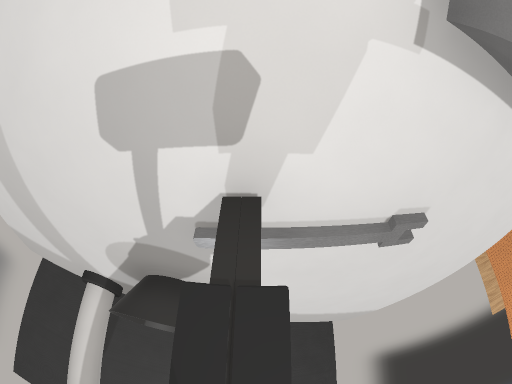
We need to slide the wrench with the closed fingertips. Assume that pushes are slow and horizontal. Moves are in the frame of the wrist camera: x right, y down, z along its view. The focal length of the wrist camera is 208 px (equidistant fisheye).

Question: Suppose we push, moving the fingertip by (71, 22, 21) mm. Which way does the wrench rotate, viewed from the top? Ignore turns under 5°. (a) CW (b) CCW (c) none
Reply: c
